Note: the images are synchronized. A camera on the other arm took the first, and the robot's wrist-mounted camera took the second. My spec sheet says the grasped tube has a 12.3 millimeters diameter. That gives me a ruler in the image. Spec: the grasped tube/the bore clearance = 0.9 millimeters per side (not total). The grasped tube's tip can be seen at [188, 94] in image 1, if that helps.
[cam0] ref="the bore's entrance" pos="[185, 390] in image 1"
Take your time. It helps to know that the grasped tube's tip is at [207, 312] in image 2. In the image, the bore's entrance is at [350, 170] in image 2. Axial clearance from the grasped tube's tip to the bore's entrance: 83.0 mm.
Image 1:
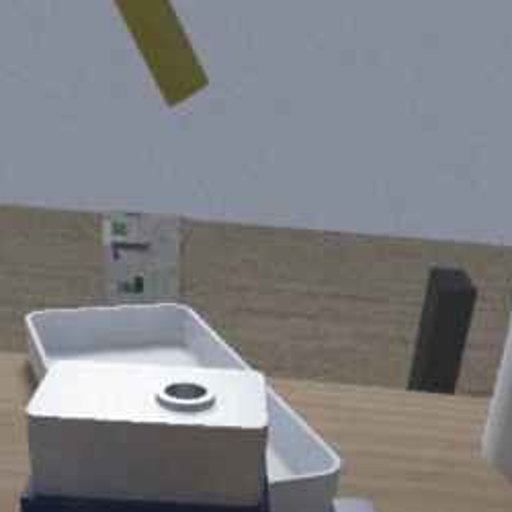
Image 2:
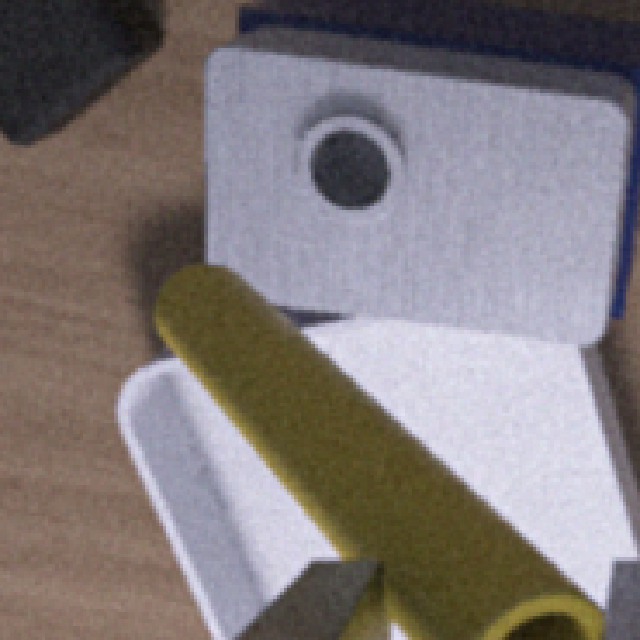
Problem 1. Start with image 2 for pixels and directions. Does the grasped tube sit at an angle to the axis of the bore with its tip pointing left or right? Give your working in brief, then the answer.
Tip at [207, 312]
50 mm back along its center line: [338, 451]
If it were straight, that would be at [32, 475]
The difference has a component of 278.8 px right
At about 10.71 px/mm, that's 278.8 / 10.71 = 26.0 mm
Its rear end leans asin(26.0 / 50) = 31° that way, so its tip points left
Final answer: left
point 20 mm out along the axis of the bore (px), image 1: [187, 329]
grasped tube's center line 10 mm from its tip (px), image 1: [169, 55]
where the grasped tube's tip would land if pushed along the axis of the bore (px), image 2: [358, 170]
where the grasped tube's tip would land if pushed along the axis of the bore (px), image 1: [181, 390]
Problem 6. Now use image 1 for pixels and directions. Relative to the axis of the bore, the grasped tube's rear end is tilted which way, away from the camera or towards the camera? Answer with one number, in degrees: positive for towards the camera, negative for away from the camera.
2
